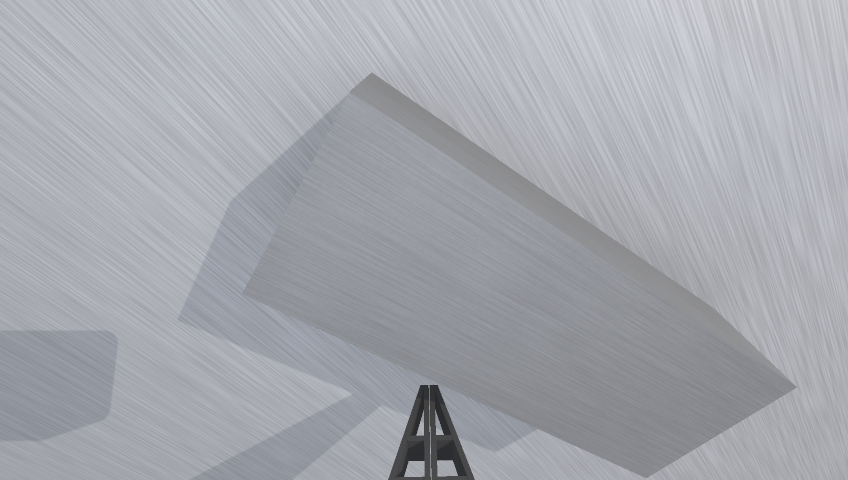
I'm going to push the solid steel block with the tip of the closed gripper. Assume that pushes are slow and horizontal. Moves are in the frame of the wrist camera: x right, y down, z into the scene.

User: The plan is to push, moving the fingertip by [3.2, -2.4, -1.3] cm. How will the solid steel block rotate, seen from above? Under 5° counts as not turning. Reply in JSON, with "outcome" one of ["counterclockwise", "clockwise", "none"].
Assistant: {"outcome": "counterclockwise"}

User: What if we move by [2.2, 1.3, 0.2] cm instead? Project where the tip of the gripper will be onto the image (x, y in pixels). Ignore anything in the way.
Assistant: [494, 428]

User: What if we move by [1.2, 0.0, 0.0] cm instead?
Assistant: [465, 393]

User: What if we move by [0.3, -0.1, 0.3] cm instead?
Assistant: [436, 387]
